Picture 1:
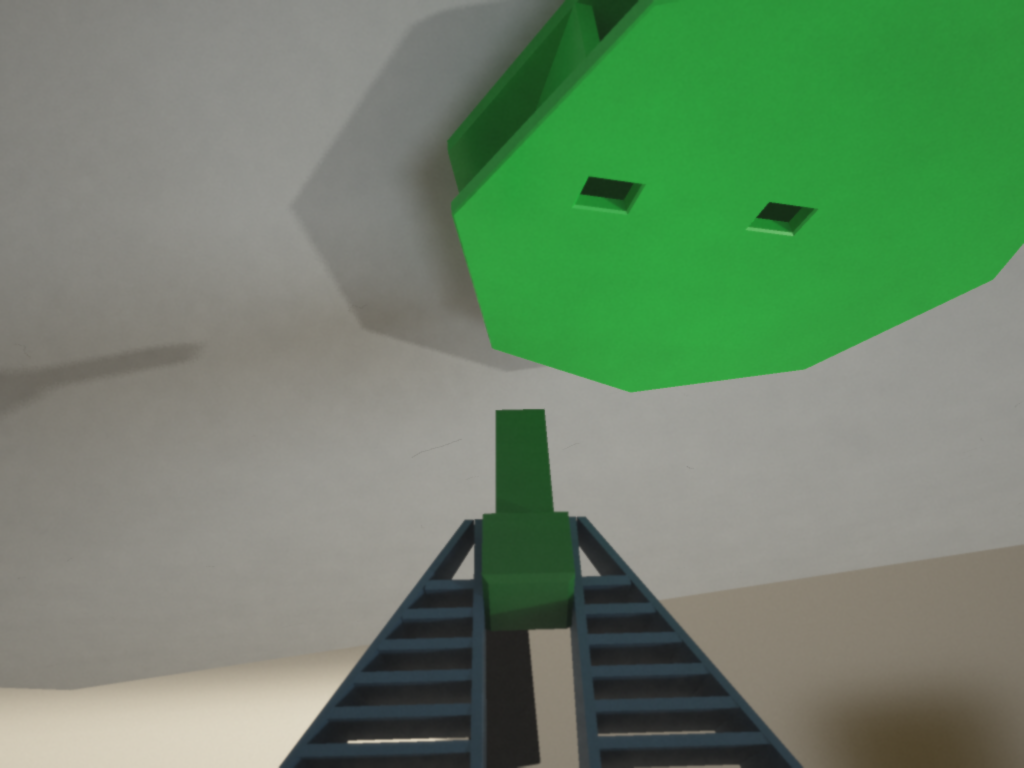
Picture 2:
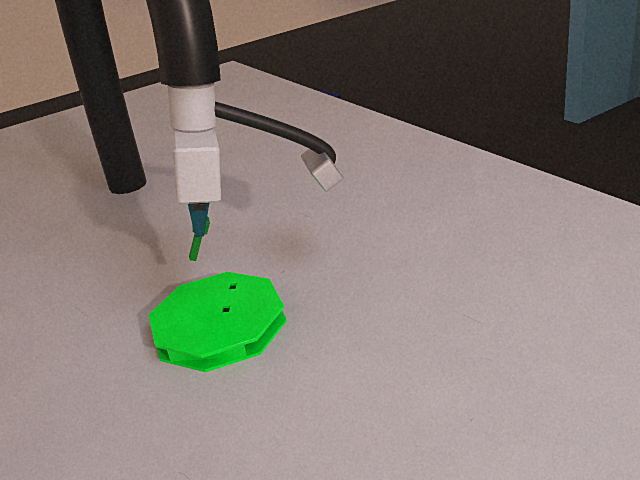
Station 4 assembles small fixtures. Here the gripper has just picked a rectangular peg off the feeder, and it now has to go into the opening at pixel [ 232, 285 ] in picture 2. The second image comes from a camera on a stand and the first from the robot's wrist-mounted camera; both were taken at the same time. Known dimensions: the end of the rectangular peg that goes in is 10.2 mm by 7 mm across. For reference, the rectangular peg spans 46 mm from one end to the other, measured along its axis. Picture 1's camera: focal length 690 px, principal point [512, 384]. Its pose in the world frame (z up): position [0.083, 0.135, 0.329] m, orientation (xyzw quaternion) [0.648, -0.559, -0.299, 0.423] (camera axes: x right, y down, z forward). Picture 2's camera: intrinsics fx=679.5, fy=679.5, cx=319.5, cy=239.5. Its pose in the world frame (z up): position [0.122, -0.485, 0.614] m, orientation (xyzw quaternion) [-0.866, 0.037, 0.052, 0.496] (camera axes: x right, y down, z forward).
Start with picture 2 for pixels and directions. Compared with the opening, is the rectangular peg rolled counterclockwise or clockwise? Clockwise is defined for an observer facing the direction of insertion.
Counterclockwise

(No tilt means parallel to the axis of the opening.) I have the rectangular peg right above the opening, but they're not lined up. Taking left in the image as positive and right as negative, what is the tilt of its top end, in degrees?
-25°

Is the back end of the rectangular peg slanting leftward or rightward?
It slants rightward.

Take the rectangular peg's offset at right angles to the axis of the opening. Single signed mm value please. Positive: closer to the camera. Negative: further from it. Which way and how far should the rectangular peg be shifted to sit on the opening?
21.0

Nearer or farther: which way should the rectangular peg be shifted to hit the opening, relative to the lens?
Nearer

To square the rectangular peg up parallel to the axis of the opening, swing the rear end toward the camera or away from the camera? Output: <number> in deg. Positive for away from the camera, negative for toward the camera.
-2
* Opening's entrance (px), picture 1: [608, 196]
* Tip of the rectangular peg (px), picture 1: [520, 421]
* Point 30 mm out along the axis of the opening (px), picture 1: [635, 329]
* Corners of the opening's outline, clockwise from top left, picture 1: [589, 178], [642, 185], [626, 213], [574, 206]
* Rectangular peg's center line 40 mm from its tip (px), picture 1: [527, 578]
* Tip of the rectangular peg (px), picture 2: [192, 258]
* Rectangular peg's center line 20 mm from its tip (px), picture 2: [196, 241]
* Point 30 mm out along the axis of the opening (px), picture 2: [226, 261]
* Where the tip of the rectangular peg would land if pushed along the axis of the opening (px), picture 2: [199, 283]
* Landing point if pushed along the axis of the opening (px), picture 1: [508, 302]

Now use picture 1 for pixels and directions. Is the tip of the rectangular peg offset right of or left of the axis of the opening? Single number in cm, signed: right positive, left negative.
-2.38

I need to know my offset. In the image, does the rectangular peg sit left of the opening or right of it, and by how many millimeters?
Left of it, 23.8 mm

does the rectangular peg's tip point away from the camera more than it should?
yes
